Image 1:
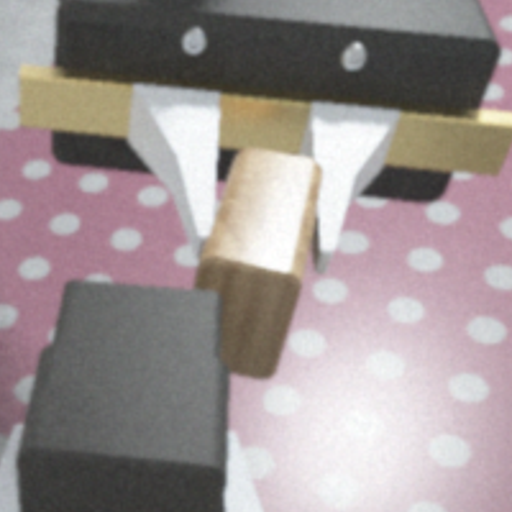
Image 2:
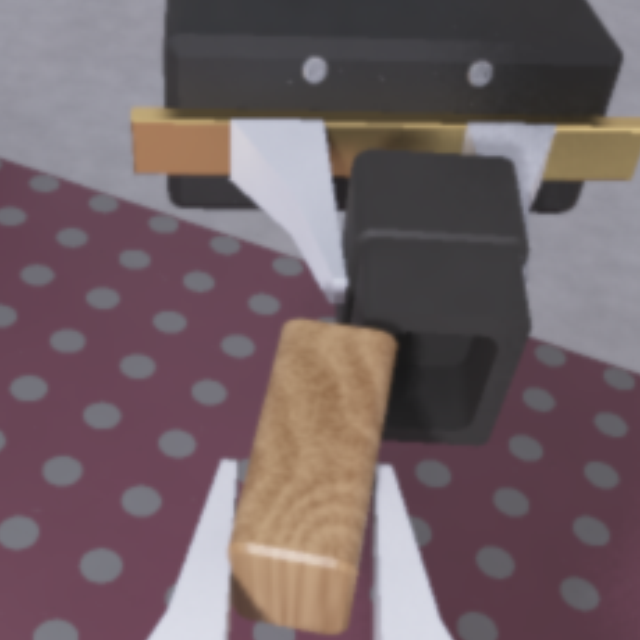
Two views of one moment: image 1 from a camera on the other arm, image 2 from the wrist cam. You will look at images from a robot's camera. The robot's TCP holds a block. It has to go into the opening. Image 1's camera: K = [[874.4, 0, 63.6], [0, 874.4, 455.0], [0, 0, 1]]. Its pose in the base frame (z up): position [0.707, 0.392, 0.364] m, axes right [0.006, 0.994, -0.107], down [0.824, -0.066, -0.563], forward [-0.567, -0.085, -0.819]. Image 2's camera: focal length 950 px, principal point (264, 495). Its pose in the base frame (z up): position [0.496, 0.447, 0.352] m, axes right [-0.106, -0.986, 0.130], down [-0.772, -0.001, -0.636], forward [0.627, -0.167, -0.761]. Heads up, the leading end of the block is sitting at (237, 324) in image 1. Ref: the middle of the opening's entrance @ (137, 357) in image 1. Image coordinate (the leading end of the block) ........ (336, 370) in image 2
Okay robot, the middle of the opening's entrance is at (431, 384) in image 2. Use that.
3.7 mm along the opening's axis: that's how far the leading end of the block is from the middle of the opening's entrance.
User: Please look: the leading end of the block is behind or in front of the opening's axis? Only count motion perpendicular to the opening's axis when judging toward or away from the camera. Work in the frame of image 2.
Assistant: in front

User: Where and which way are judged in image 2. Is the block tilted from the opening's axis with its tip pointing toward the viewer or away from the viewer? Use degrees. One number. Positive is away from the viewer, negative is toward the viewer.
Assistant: -2.0

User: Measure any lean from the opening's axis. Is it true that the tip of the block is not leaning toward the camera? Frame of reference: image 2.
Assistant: No

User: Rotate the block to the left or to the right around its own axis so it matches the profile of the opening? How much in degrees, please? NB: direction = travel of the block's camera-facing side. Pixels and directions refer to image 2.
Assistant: 2.2° right

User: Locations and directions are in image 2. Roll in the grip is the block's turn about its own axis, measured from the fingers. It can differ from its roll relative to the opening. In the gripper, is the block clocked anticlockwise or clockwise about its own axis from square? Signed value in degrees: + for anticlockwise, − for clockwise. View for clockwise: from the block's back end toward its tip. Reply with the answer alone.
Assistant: 0.3

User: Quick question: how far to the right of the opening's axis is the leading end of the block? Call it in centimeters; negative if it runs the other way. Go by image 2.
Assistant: -1.51

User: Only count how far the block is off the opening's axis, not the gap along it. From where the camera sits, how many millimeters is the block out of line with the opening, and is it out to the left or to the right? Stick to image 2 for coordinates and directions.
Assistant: 15.1 mm, to the left

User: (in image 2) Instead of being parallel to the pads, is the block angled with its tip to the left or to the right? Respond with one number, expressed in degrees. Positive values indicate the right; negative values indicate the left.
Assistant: 9.3

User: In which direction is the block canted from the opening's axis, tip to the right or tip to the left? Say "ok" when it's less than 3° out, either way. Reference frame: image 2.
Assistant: right
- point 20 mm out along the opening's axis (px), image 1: (145, 285)
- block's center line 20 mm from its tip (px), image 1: (254, 260)
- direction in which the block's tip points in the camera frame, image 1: [-0.29, 0.69, -0.66]
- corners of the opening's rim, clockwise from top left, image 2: (387, 330), (503, 336), (469, 431), (368, 426)
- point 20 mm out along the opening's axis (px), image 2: (438, 483)
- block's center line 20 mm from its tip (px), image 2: (314, 475)
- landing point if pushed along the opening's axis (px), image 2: (336, 352)
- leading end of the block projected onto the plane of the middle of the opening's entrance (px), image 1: (237, 339)
